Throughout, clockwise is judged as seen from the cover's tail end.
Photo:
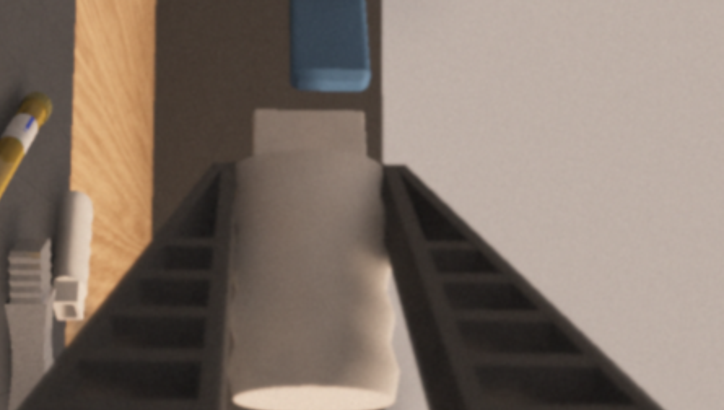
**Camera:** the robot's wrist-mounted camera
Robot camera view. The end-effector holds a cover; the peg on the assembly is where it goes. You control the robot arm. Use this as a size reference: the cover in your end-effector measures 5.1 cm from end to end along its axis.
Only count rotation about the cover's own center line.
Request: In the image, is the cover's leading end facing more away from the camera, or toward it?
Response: Away
